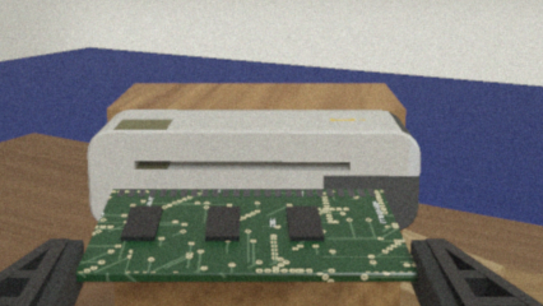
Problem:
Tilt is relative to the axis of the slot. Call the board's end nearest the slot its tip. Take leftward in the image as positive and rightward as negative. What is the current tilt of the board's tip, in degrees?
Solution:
3°
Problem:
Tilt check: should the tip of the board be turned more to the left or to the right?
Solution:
right
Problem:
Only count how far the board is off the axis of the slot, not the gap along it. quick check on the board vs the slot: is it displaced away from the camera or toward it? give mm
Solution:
toward the camera, 5.7 mm
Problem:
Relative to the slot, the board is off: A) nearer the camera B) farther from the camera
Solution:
A
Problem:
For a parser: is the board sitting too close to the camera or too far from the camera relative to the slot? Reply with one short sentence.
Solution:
It is too close to the camera.
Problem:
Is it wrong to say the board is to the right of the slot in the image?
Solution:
No
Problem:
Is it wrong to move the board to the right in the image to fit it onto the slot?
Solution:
Yes
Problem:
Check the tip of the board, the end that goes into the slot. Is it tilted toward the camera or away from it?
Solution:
Toward the camera
